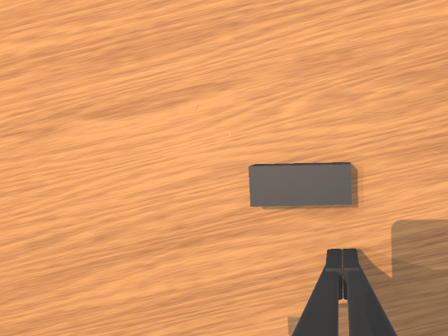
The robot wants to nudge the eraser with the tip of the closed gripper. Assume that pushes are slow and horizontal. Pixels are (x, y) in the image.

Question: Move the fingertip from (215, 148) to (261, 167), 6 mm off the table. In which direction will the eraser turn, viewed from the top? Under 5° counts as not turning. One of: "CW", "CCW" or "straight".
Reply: straight
